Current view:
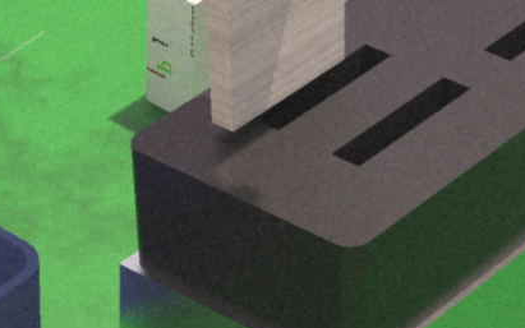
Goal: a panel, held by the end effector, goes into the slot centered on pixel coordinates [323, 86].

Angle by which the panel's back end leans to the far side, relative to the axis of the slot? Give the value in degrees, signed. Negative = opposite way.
0

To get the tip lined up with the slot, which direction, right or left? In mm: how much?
right, 10 mm

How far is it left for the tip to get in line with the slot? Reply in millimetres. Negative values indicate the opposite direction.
-10

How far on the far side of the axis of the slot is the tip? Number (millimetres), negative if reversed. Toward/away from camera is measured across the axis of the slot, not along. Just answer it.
-5

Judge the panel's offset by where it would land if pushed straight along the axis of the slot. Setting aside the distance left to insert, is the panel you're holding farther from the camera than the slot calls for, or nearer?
Nearer

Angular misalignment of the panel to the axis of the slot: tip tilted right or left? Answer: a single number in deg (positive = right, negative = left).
0

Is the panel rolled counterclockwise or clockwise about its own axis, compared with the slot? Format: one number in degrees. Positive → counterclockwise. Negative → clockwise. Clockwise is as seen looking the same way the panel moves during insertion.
0

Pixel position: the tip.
(279, 90)

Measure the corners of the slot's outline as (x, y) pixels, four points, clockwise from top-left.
(251, 118), (365, 44), (392, 55), (278, 130)

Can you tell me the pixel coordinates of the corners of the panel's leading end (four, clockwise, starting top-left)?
(212, 123), (323, 50), (344, 59), (233, 132)

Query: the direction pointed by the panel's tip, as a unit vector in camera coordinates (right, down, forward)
[-0.01, 0.78, 0.62]

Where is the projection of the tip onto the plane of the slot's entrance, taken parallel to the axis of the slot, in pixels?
(279, 99)
